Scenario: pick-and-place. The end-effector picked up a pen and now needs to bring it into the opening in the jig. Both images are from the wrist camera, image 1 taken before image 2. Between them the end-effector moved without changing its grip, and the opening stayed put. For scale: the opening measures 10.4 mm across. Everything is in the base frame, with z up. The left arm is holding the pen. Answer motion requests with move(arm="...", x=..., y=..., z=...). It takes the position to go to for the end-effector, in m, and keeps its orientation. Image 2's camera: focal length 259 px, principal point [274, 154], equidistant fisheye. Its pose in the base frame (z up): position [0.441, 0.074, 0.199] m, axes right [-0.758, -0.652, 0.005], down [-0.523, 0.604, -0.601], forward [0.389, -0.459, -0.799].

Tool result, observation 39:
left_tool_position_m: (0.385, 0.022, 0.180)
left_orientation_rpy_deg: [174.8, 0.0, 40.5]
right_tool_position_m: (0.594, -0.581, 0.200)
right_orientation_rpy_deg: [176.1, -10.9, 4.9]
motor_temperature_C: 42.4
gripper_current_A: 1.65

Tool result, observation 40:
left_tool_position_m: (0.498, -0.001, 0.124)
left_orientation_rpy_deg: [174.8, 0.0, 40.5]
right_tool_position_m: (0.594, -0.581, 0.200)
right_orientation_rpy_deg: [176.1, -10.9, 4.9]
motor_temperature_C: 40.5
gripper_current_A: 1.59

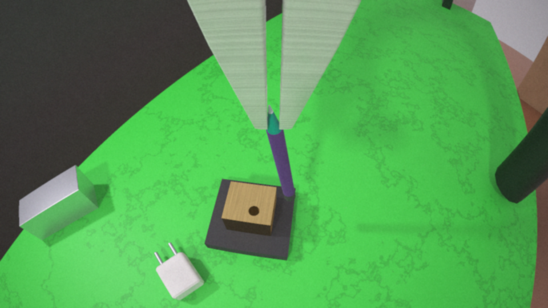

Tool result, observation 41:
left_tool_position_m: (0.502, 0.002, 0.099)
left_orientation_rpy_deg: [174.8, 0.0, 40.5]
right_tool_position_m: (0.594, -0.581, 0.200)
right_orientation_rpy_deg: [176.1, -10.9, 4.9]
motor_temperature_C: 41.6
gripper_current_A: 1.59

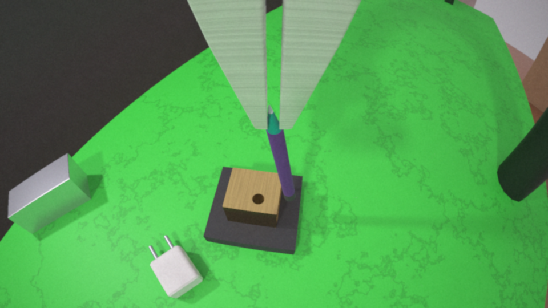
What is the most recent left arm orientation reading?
[174.8, 0.0, 40.5]
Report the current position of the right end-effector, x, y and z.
(0.594, -0.581, 0.200)
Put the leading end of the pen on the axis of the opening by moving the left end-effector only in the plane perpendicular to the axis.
move(arm="left", x=0.521, y=0.020, z=0.099)
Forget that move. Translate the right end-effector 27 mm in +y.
move(arm="right", x=0.594, y=-0.554, z=0.200)
